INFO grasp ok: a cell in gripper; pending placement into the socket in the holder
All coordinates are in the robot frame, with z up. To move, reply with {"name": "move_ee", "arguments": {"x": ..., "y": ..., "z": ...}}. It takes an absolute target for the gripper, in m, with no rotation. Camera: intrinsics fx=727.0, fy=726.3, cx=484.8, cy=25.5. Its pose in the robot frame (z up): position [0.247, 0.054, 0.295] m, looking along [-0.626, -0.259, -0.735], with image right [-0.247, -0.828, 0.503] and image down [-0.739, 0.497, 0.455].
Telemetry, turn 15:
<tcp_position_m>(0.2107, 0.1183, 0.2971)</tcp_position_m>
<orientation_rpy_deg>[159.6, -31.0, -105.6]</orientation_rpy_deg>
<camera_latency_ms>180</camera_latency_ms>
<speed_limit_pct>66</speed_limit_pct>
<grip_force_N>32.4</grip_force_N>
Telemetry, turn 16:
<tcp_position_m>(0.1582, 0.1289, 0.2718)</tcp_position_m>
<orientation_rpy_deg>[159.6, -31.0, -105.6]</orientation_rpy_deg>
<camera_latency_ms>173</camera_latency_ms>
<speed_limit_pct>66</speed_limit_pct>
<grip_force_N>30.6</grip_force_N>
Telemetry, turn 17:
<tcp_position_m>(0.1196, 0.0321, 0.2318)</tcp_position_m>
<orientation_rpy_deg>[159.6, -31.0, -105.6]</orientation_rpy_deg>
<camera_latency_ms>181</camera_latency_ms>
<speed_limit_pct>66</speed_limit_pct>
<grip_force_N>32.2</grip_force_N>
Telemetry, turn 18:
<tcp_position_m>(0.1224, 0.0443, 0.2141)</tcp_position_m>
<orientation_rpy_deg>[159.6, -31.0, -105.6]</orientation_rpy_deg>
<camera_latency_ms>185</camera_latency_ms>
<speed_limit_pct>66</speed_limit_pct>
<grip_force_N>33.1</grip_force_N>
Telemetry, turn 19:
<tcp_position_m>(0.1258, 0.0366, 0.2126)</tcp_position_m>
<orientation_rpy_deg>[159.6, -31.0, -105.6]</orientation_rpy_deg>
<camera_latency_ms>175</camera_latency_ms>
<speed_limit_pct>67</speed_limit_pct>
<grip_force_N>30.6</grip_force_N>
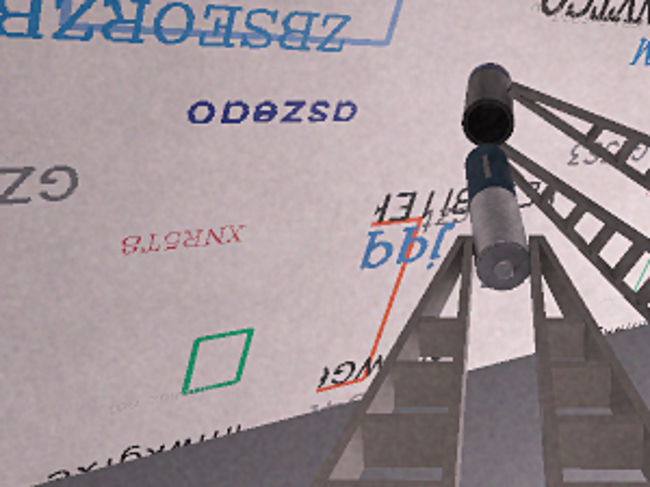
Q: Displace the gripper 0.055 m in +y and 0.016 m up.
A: {"name": "move_ee", "arguments": {"x": 0.1258, "y": 0.0916, "z": 0.2286}}

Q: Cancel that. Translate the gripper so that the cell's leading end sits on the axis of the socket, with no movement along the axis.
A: {"name": "move_ee", "arguments": {"x": 0.1277, "y": 0.0356, "z": 0.2120}}

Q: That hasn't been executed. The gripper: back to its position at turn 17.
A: {"name": "move_ee", "arguments": {"x": 0.1196, "y": 0.0321, "z": 0.2318}}
